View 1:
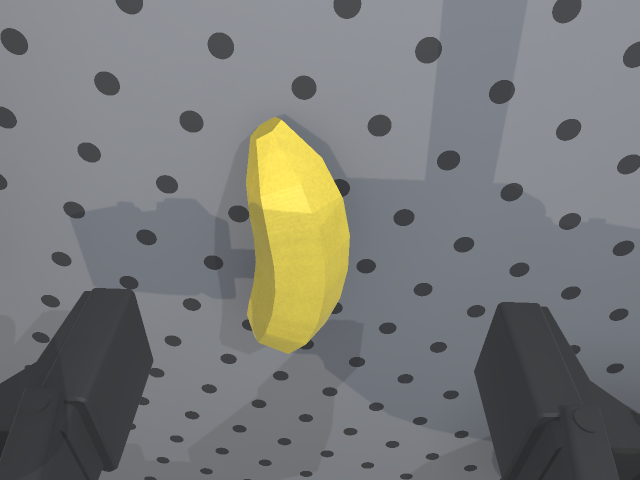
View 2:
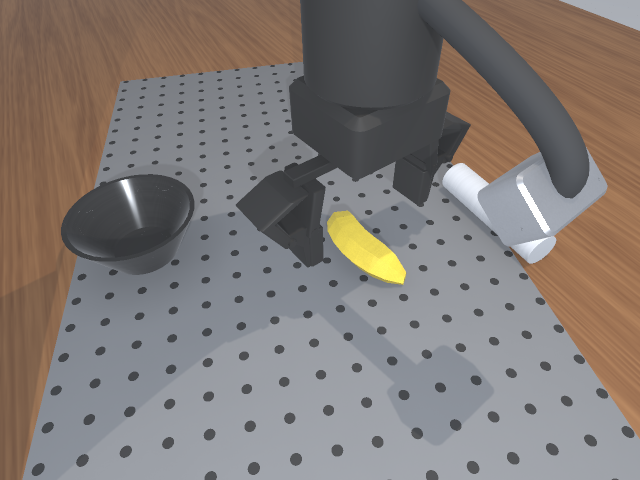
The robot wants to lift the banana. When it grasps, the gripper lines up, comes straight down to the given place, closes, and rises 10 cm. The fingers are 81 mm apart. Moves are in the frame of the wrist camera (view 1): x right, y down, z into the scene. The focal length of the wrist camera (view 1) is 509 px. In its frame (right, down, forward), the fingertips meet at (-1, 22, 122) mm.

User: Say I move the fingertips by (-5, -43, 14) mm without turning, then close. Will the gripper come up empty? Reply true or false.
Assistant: false

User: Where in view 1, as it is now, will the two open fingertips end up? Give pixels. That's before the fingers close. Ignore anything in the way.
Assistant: (142, 155) and (447, 166)

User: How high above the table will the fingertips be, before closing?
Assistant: 6 mm

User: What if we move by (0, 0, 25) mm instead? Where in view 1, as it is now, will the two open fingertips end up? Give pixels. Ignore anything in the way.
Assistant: (175, 312) and (456, 322)

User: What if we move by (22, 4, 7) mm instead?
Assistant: (243, 339) and (564, 349)
